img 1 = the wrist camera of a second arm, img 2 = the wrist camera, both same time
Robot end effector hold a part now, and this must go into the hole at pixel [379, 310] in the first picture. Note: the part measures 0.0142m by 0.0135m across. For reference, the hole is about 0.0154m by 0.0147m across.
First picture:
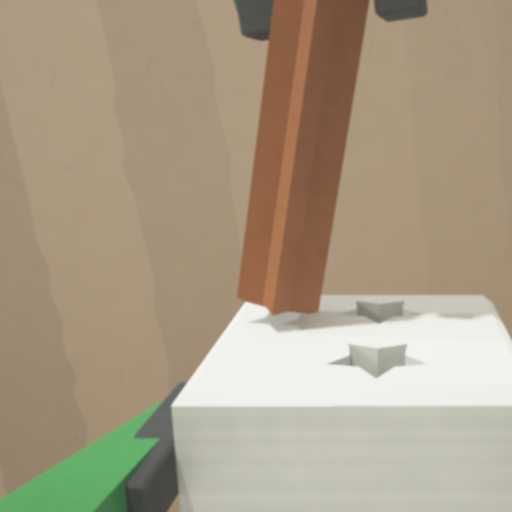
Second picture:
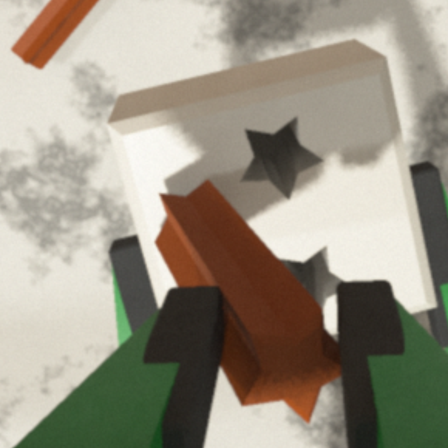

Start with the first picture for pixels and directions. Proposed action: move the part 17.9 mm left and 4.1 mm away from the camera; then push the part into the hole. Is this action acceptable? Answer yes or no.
No. That move goes the wrong way. Tilt the part's back end 10° left and 4° away from the camera, pivoting on its tip. Shift the part 17.9 mm right and 4.1 mm away from the camera. Then slide it straight in.

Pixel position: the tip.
[279, 304]

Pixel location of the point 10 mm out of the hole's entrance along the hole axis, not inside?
[379, 257]

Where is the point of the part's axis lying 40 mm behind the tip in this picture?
[313, 69]

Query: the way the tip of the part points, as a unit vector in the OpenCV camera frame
[-0.19, 0.93, 0.30]

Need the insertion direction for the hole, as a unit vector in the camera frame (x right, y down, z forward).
[0.00, 0.97, 0.26]

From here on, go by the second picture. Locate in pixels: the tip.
[189, 216]

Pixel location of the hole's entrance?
[279, 157]

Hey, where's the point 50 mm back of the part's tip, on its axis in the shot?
[270, 331]

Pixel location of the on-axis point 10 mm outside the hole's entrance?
[285, 171]

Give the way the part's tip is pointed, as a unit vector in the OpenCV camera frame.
[-0.33, -0.22, 0.92]

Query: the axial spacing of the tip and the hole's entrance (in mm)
2.8 mm

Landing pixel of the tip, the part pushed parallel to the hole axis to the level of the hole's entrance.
[189, 212]

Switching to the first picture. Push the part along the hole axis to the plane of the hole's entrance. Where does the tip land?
[280, 320]

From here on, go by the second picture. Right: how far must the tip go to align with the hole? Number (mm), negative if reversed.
15.8

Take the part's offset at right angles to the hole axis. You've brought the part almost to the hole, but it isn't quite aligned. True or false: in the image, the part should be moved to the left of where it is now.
False
